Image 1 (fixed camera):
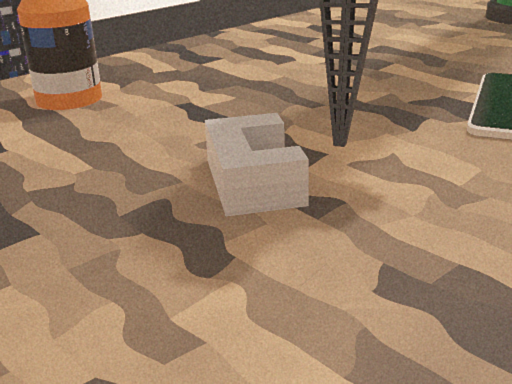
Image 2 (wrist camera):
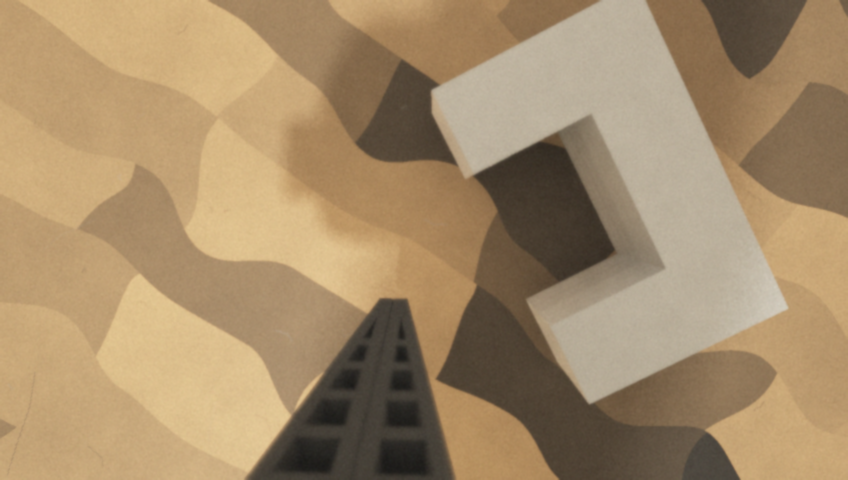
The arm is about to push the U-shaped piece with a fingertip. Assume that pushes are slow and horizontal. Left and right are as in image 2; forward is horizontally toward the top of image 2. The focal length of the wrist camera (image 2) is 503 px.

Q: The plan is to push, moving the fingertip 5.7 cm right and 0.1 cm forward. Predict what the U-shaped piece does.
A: It slides, and turns counterclockwise by about 20° (seen from above).

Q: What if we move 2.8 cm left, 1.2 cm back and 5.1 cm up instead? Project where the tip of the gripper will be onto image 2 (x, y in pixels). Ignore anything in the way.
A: [206, 451]

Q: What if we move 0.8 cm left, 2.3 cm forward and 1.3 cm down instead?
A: [369, 225]

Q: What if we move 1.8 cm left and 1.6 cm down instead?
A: [338, 301]
